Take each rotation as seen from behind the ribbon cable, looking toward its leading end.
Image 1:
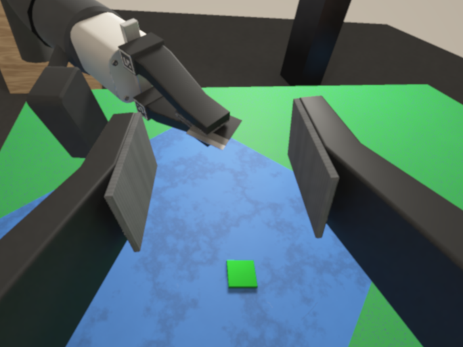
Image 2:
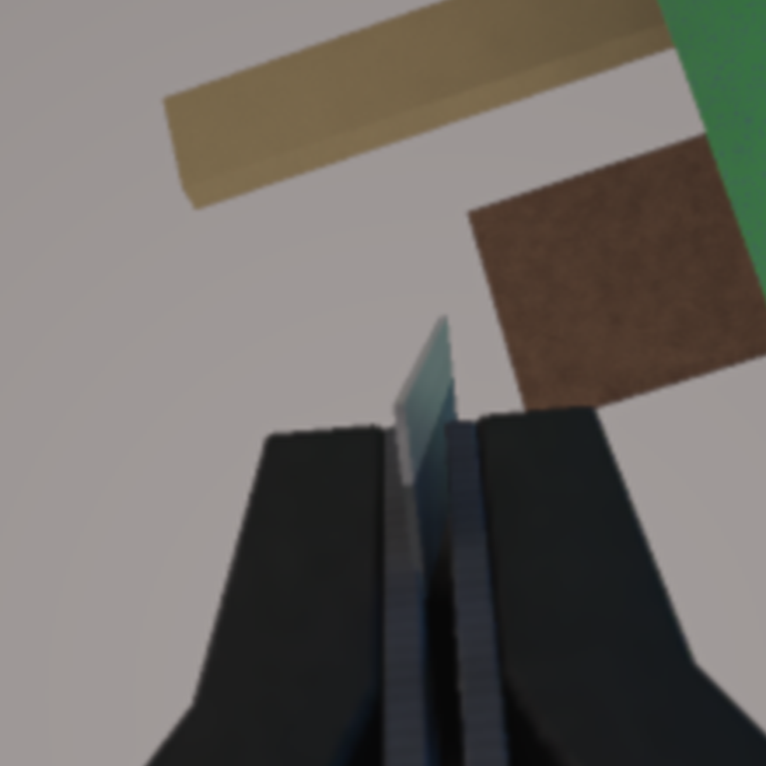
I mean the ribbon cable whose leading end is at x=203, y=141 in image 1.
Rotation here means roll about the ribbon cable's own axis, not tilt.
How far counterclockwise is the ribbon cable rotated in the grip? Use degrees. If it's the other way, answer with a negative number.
+5
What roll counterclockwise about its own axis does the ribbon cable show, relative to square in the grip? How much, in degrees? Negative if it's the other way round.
+5
